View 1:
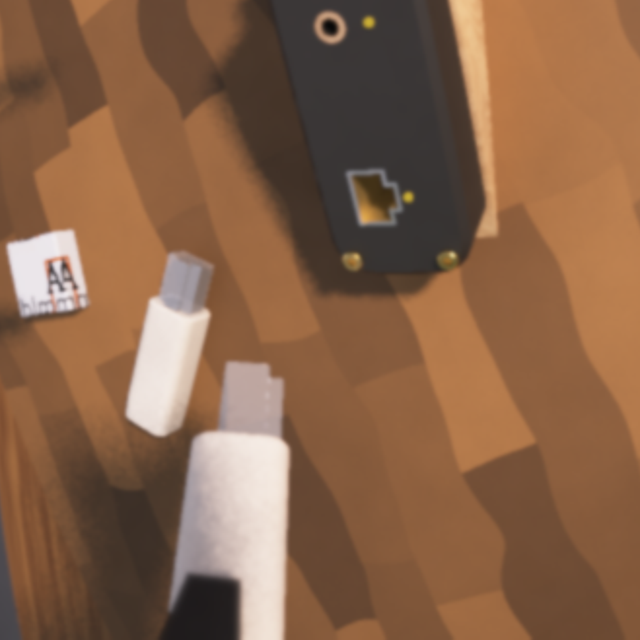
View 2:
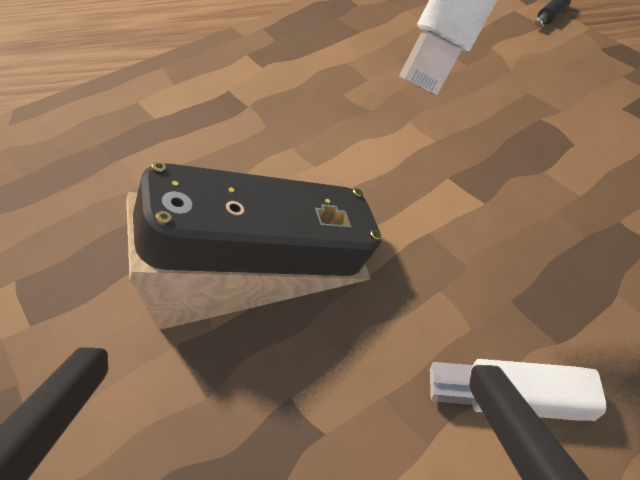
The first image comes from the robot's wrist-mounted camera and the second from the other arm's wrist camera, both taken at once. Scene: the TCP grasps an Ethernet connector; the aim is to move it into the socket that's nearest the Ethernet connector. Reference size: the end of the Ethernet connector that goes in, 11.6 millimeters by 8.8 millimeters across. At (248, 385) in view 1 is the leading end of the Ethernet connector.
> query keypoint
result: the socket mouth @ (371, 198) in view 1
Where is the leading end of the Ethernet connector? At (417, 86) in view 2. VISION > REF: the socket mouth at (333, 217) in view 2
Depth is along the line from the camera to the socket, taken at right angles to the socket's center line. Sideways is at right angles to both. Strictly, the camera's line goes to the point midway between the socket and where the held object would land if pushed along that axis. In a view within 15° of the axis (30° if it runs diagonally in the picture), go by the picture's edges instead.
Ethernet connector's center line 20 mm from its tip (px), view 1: (238, 490)
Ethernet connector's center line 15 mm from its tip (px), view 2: (442, 39)
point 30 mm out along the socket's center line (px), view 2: (369, 160)
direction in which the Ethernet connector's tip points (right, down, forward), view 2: [-0.43, 0.84, 0.33]
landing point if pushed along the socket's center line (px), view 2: (333, 217)
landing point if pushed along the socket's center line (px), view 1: (371, 198)
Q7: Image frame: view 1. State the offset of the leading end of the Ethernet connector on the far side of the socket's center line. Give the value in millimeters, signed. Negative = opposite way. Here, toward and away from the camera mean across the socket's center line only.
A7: 0.1
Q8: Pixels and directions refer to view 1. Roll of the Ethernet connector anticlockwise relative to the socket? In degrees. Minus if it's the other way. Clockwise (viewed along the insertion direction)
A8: -19
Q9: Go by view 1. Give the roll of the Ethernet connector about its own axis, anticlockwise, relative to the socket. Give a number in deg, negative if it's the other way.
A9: -19
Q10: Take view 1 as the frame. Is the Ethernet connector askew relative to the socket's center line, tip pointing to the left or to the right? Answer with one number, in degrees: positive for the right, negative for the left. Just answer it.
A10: -21
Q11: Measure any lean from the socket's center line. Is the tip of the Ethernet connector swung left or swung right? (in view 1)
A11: It's swung left.
